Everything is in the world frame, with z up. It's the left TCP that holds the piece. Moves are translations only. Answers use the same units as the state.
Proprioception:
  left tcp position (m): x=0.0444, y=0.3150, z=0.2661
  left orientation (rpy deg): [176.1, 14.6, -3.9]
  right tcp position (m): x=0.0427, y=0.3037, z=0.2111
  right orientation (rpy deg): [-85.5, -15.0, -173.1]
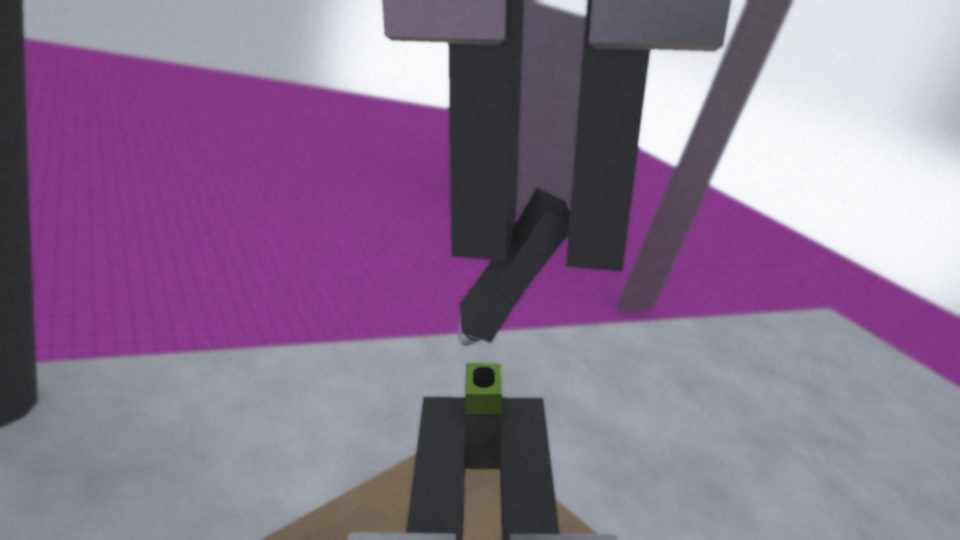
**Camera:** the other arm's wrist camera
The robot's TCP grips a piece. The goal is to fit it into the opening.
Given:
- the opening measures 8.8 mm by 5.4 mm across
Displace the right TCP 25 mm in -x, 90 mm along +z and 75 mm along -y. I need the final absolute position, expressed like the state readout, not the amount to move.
x=0.0177, y=0.2287, z=0.3011
